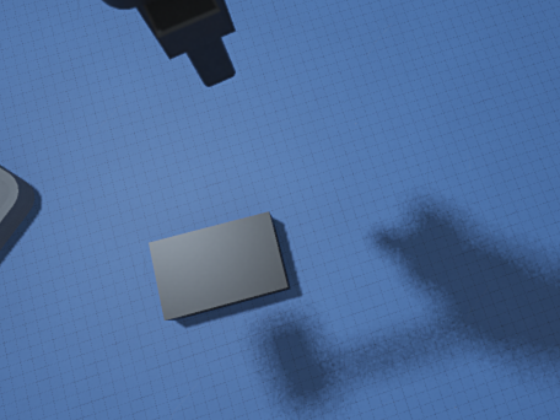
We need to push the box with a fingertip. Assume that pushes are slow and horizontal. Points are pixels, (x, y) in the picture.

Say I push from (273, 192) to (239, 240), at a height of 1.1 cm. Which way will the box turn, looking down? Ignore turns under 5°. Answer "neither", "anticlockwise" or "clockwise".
clockwise
